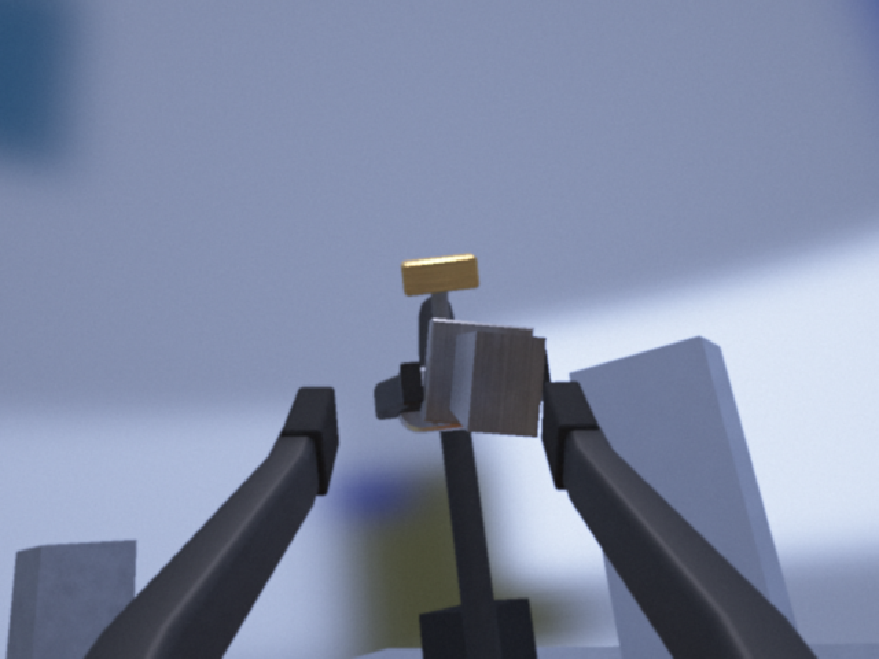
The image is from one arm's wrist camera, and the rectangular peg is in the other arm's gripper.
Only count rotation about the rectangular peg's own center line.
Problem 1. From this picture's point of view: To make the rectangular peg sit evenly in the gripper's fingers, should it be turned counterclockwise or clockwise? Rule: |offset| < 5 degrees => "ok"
Counterclockwise
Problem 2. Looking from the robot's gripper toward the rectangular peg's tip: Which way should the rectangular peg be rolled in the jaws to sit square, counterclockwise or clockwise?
Clockwise
